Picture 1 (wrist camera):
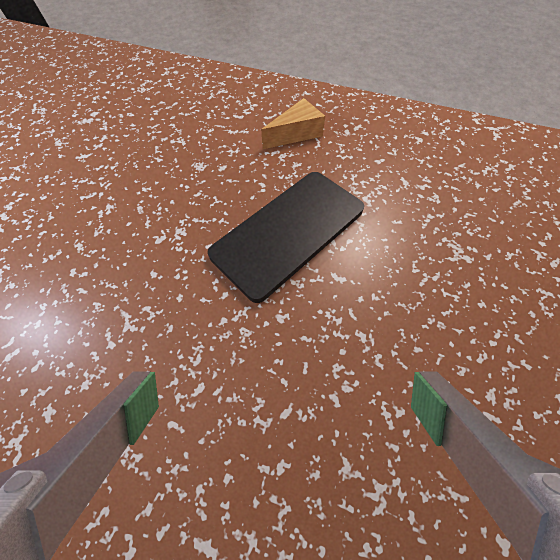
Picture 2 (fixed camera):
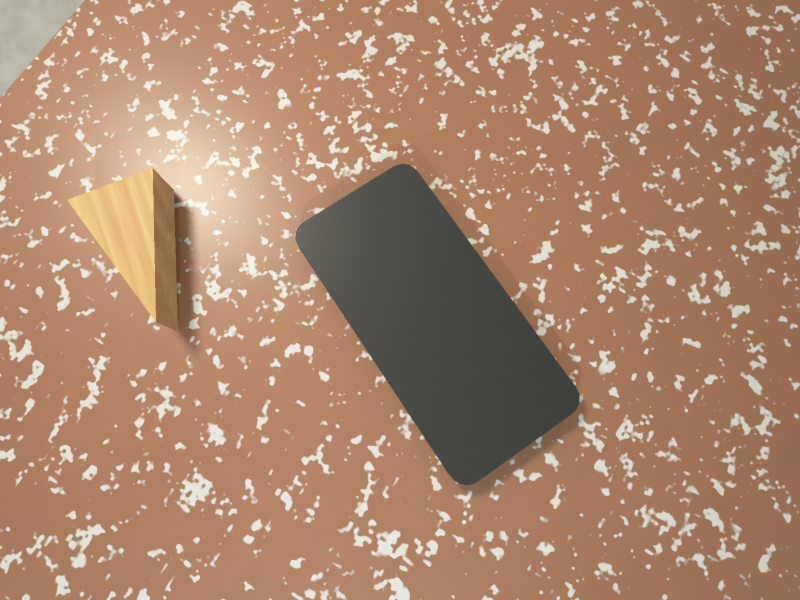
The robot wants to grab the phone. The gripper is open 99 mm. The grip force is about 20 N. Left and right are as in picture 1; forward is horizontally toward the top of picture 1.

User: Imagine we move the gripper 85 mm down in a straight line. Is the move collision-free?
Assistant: Yes.
